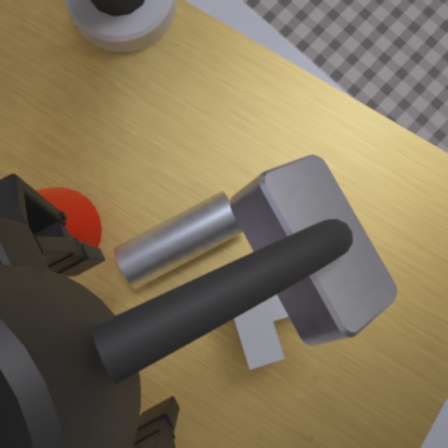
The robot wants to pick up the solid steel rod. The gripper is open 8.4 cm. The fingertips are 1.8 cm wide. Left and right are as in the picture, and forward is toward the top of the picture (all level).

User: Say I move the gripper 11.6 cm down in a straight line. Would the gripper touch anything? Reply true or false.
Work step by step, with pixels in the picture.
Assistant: Path of the gripper's tip: [123, 335] to [155, 317]
Height above the table: 9.6 cm to -2.0 cm
After 6.1 cm, a finger hits the solid steel rod at [119, 267].
Answer: true
